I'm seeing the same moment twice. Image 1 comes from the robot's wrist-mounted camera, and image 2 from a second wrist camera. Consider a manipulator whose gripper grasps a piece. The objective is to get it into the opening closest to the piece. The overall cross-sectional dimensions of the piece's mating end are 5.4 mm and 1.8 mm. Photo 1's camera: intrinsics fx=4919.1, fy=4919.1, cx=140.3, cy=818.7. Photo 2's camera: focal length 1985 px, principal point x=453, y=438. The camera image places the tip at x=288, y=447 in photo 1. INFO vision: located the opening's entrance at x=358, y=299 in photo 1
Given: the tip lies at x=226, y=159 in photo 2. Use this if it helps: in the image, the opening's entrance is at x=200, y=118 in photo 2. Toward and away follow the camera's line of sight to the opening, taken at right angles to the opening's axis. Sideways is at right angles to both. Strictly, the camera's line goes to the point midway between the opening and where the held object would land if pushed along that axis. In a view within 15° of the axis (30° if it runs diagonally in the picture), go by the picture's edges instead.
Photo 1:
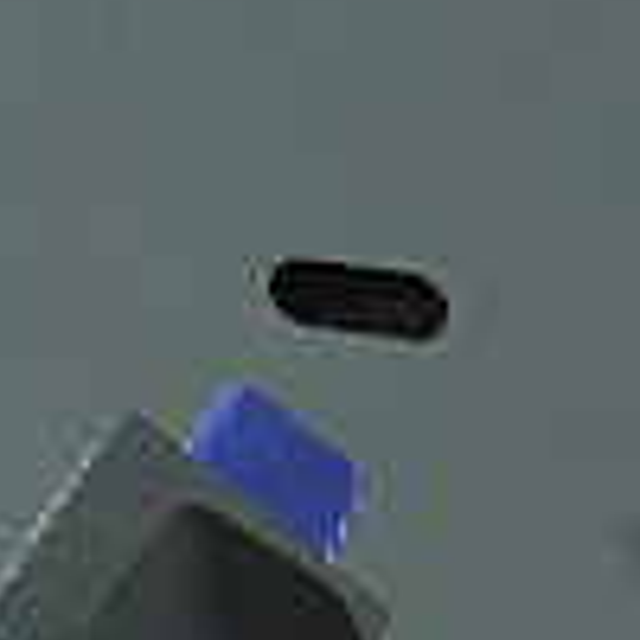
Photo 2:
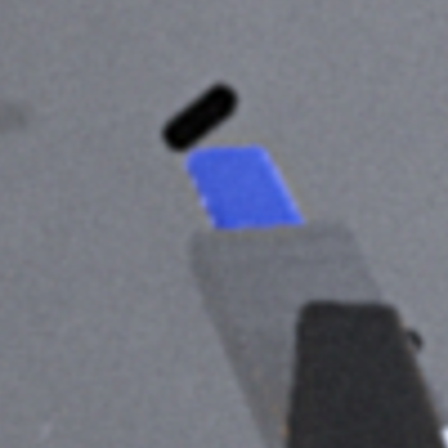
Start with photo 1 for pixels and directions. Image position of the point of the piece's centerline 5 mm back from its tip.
x=261, y=492
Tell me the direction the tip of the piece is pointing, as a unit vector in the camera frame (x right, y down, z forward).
[0.18, -0.34, 0.92]
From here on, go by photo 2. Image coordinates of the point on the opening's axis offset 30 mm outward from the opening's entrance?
x=323, y=201
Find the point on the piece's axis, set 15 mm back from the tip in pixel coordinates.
x=288, y=285
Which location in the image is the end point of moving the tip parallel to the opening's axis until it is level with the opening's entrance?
x=191, y=135
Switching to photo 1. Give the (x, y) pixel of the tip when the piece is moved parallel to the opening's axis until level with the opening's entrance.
x=392, y=289
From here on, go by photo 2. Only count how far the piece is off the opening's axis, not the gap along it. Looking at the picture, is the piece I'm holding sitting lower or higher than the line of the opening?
lower
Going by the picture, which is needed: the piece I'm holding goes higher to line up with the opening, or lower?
higher
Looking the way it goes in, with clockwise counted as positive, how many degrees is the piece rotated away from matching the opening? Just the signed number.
+36
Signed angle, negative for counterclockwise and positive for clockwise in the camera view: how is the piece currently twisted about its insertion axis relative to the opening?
36°
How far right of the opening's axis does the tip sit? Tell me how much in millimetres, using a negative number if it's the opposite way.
-0.7
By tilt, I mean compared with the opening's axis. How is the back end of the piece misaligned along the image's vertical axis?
Tilted down
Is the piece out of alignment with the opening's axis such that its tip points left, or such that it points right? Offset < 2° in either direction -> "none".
none
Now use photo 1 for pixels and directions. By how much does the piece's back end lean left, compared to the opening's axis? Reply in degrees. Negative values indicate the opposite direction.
-1
